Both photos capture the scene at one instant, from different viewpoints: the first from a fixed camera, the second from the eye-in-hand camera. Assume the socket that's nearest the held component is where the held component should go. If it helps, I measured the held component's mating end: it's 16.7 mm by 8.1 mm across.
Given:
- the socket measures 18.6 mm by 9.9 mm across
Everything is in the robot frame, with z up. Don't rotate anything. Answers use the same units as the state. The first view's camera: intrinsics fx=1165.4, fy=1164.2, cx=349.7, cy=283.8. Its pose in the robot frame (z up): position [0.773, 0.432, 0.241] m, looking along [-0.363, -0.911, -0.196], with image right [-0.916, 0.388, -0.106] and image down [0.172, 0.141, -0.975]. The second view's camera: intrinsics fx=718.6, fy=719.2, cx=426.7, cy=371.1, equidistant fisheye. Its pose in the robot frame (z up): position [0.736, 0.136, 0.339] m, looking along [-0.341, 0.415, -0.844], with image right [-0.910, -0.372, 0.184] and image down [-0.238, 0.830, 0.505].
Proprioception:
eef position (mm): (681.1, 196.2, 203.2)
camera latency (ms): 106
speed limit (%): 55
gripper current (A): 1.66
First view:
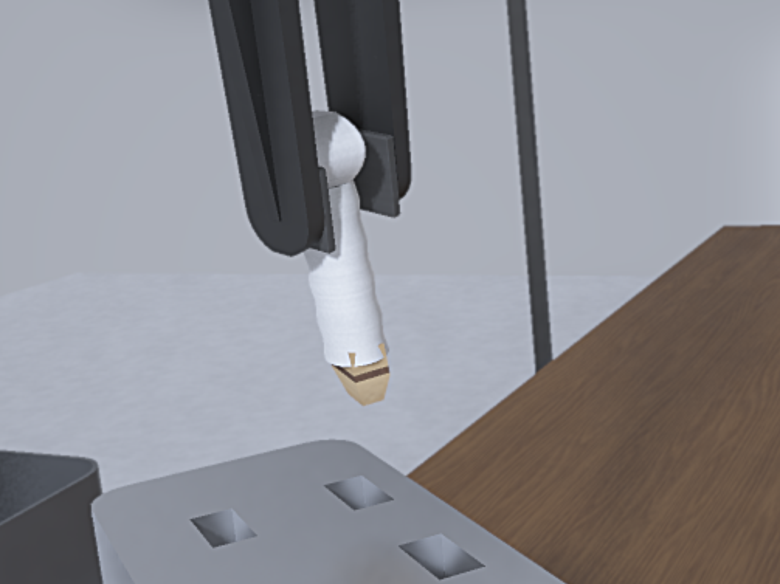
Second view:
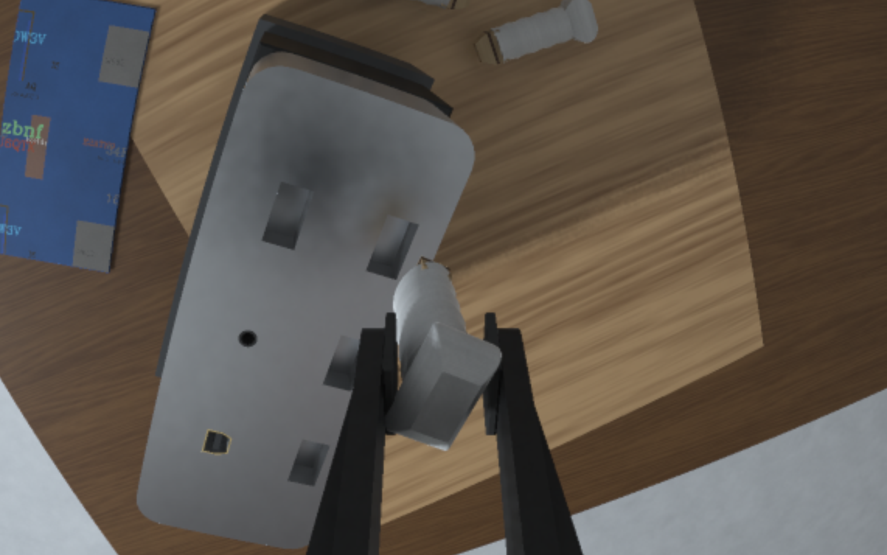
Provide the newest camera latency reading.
106 ms
